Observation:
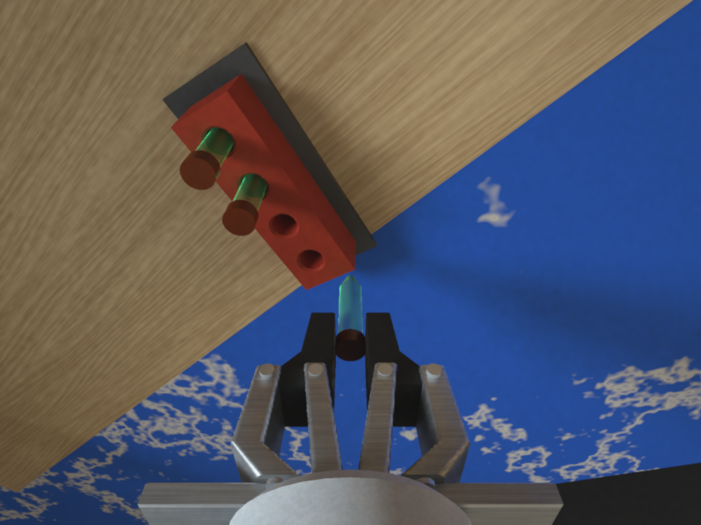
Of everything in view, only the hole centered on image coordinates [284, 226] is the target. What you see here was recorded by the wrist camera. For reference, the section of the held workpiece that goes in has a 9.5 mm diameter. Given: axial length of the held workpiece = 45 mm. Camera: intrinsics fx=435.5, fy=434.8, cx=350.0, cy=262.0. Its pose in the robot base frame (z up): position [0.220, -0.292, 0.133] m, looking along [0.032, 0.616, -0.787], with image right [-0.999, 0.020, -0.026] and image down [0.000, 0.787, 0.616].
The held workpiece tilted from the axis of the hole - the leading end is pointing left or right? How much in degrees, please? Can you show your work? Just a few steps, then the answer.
Leading end at (350, 276)
30 mm back along its center line: (350, 322)
If it were straight, that would be at (348, 325)
The difference has a component of 1.4 px right
At about 2.51 px/mm, that's 1.4 / 2.51 = 0.6 mm
Its rear end leans asin(0.6 / 30) = 1° that way, so its leading end points left
Final answer: left, 1°
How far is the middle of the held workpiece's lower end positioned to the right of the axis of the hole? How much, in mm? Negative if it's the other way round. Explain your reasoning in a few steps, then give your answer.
Leading end at (350, 276), hole at (284, 226)
Gap along the axis ≈ 0.2 mm
Pushed straight in, it lands at (350, 276)
Its miss has a component of 72.6 px right
Scale that way ≈ 2.31 px/mm
Offset = 72.6 / 2.31 = 31.4 mm
Final answer: 31.4
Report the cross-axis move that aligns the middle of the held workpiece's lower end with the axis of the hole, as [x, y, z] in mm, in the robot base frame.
[27.1, -27.2, 0.0]
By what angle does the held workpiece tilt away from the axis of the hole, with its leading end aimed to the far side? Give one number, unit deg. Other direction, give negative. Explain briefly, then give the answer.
If it were straight, the held workpiece would be seen about 40° from end-on
It's seen about 37° from end-on
Its rear end leans 40 - 37 = 3° to the near side, so its leading end points to the far side
Final answer: 3
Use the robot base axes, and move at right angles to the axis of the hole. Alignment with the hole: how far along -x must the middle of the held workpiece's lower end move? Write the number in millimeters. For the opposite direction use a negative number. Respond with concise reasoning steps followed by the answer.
Move right ≈ -31.4 mm, along [-0.98, 0.17, 0.00]
Move to the far side ≈ -22.0 mm, along [0.17, 0.98, 0.00]
x: -31.4 × -0.98 + -22.0 × 0.17 = 27.0 mm
Final answer: -27.0
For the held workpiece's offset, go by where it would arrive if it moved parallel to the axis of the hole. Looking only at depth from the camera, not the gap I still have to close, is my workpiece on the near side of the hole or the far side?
It's on the far side.
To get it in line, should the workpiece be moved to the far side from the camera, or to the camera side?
To the camera side, 22.0 mm.
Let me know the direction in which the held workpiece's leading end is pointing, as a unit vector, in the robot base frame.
[0.03, 0.04, -1.00]
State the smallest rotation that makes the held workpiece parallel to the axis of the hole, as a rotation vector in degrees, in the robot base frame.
[-3, 2, 0]
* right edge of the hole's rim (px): (296, 228)
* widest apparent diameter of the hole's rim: 26 px
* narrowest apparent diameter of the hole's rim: 21 px
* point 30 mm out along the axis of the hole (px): (271, 271)
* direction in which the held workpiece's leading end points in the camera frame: [0.00, -0.58, 0.81]
